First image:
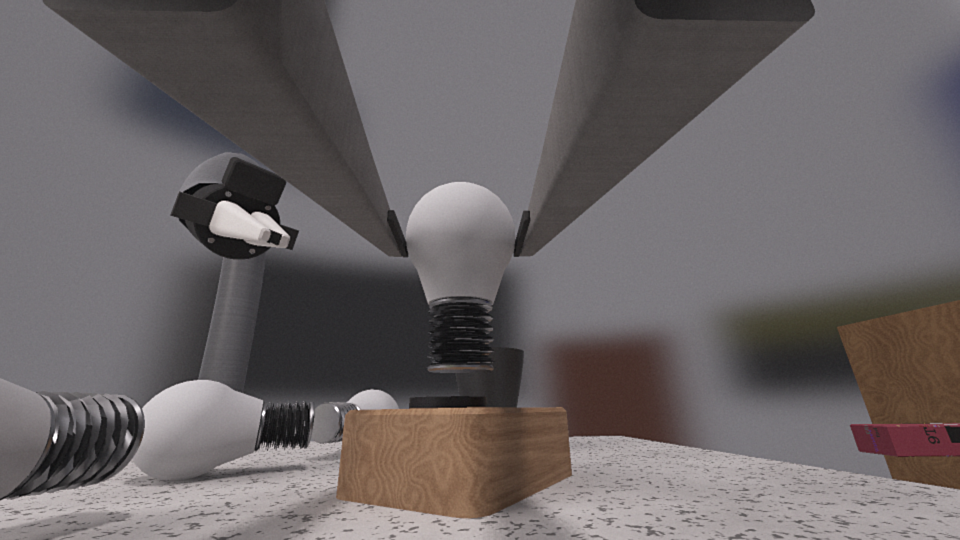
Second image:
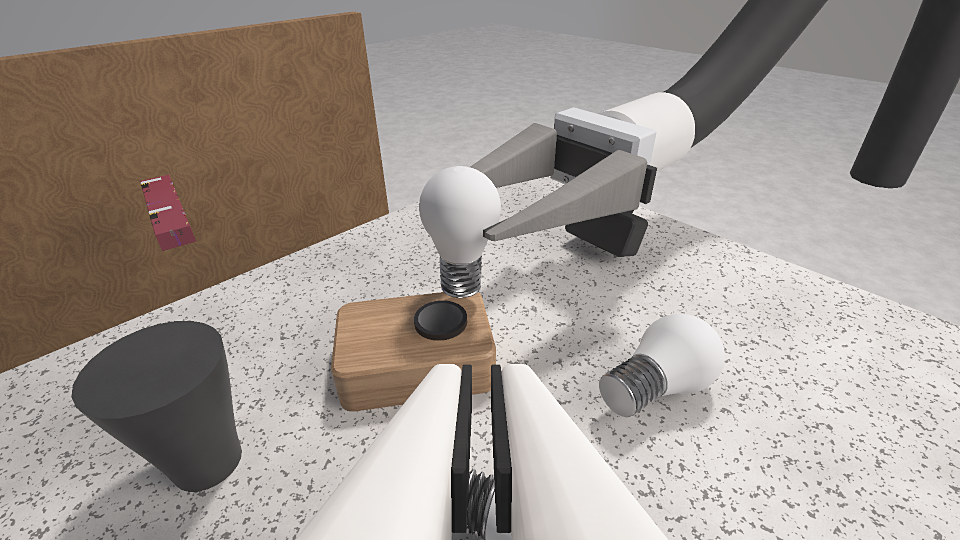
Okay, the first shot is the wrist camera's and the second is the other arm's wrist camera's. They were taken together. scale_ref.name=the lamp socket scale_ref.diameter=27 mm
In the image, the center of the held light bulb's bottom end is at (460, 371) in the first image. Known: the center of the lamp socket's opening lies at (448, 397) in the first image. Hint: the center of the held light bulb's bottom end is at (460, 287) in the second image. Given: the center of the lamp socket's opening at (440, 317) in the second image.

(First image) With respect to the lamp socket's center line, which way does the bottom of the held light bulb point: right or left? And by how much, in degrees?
0°
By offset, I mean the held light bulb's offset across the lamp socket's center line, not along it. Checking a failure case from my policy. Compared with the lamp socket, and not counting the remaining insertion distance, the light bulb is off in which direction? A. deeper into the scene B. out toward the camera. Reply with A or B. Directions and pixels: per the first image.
B
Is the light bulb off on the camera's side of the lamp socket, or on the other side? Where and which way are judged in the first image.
the camera's side
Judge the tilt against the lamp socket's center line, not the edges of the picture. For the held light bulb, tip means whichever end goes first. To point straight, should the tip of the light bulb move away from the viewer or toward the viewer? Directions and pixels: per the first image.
toward
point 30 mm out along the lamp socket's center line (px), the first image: (449, 327)
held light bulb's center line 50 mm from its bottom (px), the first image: (461, 248)
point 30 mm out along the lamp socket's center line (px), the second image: (437, 277)
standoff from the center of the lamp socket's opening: 0.009 m
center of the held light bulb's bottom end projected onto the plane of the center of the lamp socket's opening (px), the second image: (461, 297)
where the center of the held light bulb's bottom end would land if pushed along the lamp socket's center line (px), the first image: (460, 395)
